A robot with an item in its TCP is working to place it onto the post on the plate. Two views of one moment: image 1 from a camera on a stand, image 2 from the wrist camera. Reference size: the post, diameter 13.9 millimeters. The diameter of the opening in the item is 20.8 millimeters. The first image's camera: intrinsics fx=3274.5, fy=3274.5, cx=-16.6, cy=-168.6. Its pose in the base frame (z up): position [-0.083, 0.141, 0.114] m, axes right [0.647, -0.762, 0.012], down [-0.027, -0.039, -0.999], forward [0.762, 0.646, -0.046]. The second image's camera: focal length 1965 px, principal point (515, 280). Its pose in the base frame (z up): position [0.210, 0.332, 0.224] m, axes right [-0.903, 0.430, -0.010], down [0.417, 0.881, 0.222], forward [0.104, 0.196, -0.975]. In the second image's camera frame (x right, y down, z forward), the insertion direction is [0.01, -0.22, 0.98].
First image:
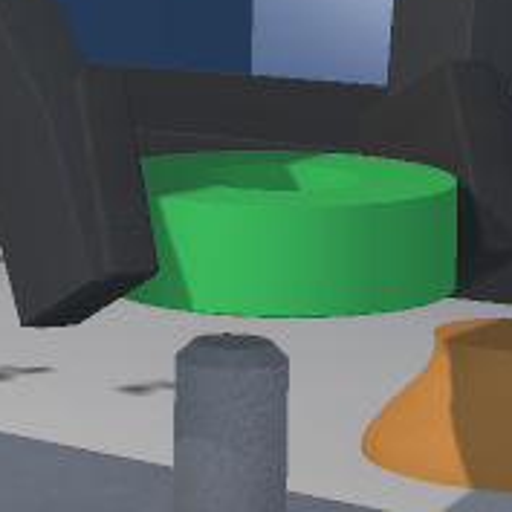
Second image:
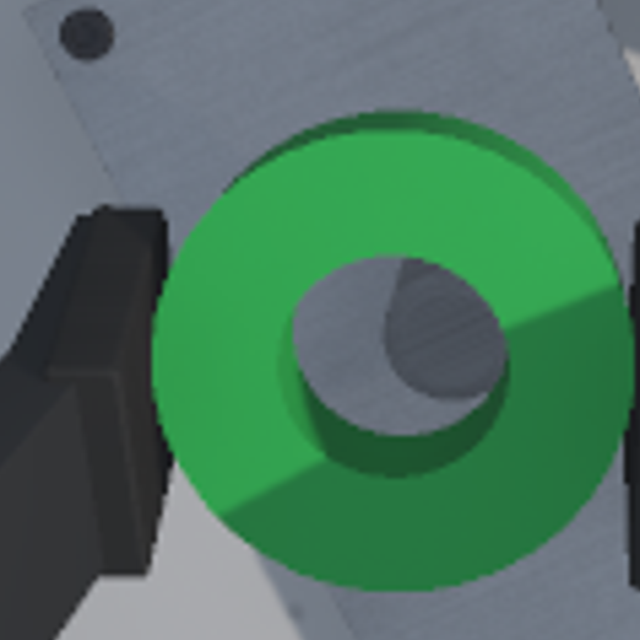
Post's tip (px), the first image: (232, 341)
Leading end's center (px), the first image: (275, 283)
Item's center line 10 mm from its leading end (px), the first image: (276, 201)
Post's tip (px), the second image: (450, 340)
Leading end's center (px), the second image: (401, 332)
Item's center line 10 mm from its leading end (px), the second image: (395, 359)
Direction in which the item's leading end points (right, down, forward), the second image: [0.00, -0.22, 0.98]
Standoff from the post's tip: 7 mm
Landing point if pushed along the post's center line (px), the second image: (406, 314)
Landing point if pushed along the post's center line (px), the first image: (274, 343)
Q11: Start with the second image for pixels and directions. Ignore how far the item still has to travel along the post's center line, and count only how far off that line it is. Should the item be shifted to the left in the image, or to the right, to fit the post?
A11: It should be shifted to the right.
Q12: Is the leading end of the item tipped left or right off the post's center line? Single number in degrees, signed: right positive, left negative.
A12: -1
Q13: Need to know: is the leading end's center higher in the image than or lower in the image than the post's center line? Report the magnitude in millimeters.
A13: Higher, 3 mm
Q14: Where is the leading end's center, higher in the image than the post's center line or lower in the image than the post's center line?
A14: Higher
